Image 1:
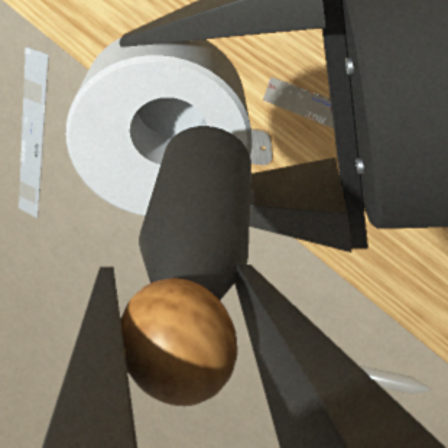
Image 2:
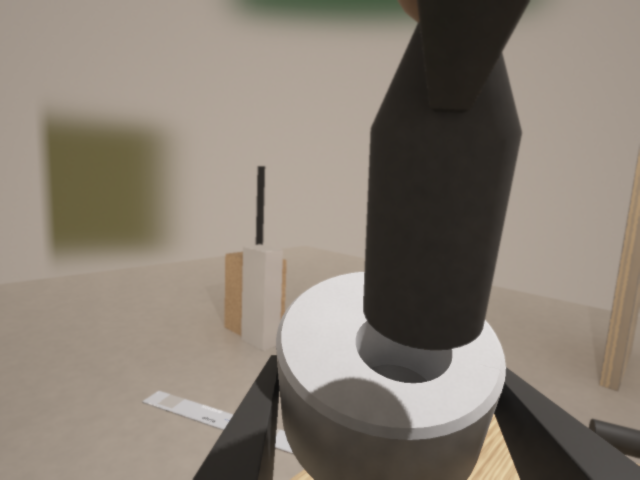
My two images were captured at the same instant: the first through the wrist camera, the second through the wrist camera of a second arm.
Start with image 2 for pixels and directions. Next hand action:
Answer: Swing the gripped part's tail end 2° right and 5° toward the camera, pivoting on its leading end. Move the gripped part 3.0 mm left and 11.8 mm away from the camera. Then push it straight in.
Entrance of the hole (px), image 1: [168, 132]
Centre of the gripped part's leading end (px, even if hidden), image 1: [206, 162]
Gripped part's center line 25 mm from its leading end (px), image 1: [197, 214]
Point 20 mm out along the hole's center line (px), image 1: [165, 163]
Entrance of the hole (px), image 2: [402, 344]
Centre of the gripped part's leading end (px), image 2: [420, 313]
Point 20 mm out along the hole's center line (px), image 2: [411, 285]
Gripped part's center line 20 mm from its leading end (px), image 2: [430, 228]
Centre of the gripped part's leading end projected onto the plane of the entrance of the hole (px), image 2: [409, 380]
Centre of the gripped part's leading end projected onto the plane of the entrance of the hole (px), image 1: [205, 129]
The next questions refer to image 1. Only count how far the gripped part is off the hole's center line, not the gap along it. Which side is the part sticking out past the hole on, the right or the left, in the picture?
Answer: right
